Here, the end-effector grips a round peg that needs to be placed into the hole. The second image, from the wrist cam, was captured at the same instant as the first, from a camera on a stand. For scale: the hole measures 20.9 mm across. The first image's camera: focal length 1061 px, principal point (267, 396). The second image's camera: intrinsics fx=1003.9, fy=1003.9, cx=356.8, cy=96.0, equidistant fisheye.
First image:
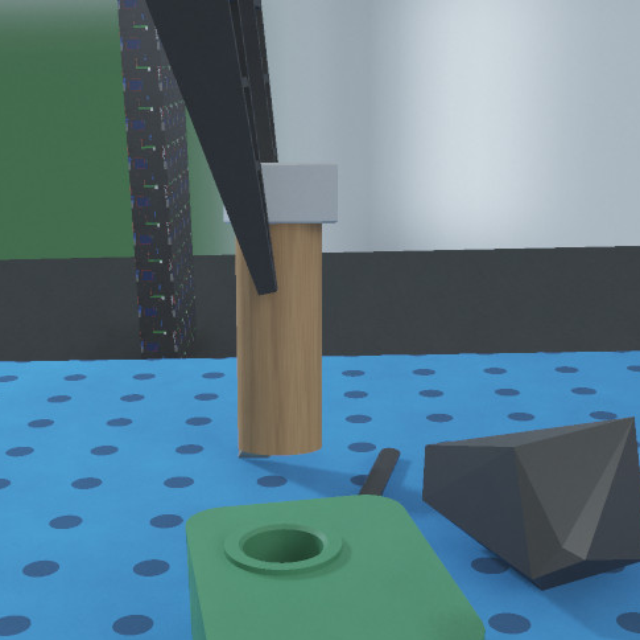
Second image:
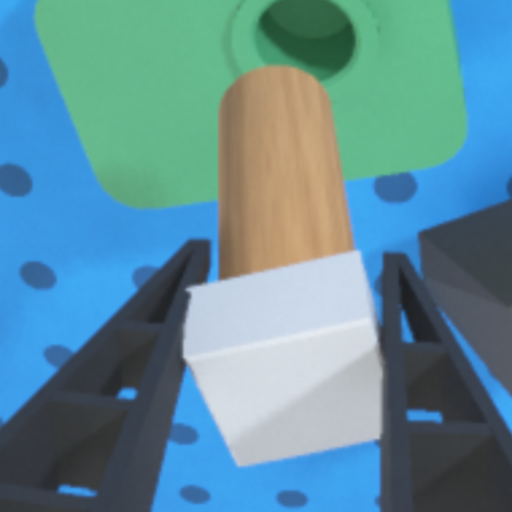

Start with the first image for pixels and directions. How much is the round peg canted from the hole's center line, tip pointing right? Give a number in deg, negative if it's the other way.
-1
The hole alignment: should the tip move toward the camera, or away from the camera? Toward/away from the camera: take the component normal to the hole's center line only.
Away
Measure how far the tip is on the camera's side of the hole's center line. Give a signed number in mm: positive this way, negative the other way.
3.3
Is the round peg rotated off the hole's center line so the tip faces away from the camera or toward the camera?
Toward
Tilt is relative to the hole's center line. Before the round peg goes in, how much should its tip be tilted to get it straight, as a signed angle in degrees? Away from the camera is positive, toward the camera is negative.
+8°
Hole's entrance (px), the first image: (283, 542)
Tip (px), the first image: (280, 446)
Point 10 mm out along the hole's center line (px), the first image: (282, 506)
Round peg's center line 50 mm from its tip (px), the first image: (278, 240)
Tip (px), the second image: (275, 114)
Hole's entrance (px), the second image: (304, 42)
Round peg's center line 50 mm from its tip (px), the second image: (291, 307)
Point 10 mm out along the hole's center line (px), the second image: (300, 66)
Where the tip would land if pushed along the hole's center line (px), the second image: (288, 42)
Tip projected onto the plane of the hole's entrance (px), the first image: (282, 548)
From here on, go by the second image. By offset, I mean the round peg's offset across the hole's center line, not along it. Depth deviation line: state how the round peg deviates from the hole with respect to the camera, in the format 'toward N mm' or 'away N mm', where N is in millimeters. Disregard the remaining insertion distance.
away 0.6 mm
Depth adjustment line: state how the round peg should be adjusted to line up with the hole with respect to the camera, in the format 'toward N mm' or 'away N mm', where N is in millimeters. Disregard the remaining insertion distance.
toward 0.6 mm
